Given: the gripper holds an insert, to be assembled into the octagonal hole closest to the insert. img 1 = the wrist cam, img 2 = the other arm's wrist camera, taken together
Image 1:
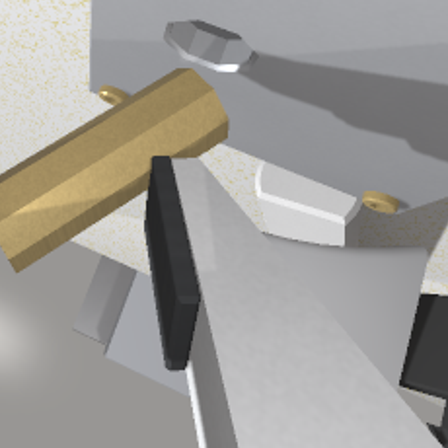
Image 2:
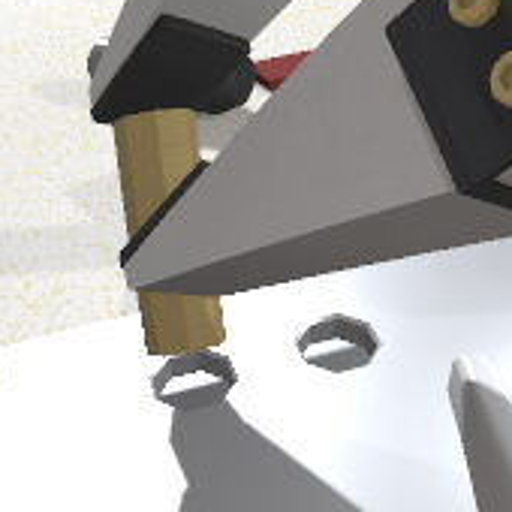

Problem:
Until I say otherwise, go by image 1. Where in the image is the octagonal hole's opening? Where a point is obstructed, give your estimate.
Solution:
(208, 47)
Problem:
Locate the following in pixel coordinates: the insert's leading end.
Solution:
(202, 102)
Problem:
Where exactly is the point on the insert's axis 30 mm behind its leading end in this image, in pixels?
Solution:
(12, 220)
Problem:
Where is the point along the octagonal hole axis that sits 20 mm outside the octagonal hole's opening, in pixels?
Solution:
(158, 177)
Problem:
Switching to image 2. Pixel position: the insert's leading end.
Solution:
(187, 347)
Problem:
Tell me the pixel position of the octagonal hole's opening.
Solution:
(192, 377)
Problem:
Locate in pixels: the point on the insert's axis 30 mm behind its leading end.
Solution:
(156, 136)
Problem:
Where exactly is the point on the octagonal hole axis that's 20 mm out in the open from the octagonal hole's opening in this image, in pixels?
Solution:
(179, 271)
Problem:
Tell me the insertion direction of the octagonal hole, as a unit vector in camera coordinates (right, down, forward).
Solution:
[-0.03, 0.69, 0.72]
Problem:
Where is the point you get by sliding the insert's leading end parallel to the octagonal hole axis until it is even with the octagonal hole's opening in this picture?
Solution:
(192, 386)
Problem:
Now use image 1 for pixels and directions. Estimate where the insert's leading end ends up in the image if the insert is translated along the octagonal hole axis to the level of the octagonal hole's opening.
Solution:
(220, 53)
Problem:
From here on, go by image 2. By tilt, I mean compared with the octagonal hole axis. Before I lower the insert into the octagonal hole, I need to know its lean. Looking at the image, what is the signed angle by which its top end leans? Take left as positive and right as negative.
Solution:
2°
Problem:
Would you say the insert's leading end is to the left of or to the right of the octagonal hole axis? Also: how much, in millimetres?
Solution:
Left, 0.3 mm
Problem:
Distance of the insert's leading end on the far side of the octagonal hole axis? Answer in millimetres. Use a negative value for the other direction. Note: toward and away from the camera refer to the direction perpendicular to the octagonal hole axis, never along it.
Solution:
-1.9
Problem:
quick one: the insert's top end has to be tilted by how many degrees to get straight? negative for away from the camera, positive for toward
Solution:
+34°
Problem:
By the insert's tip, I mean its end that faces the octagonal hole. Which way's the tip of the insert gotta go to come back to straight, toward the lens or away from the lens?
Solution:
Away
